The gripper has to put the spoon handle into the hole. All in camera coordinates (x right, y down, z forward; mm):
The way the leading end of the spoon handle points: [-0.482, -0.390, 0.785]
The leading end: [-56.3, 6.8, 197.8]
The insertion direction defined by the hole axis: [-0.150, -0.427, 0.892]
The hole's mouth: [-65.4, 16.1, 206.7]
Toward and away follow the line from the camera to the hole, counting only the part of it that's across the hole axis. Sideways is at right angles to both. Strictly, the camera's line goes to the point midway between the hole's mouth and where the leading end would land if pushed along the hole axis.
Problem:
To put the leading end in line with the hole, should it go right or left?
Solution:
Left

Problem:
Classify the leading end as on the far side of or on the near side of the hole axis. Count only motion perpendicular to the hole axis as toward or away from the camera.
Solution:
Near side

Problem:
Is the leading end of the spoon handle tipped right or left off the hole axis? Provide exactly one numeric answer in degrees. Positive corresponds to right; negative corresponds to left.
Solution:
-19
